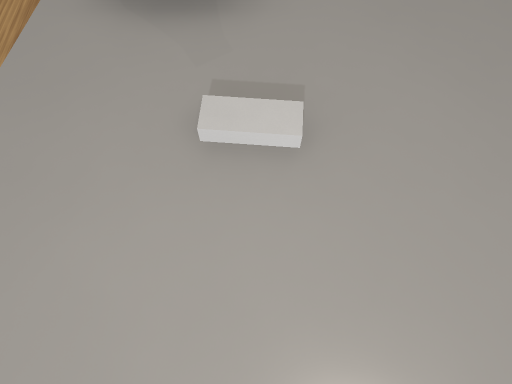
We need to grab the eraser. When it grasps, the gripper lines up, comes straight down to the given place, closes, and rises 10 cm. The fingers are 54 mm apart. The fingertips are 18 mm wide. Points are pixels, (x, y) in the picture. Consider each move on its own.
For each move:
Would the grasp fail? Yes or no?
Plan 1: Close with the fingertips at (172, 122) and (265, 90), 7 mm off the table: Yes
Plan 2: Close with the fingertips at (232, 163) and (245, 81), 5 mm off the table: No
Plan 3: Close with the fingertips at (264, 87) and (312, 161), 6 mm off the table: No
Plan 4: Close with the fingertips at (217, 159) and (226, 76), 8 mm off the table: No
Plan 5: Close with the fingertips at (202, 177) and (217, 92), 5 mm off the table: No
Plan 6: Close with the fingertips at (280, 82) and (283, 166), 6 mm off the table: No
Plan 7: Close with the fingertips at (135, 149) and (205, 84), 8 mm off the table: Yes
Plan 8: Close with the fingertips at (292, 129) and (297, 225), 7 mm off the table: Yes
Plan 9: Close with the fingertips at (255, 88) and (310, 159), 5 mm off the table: No
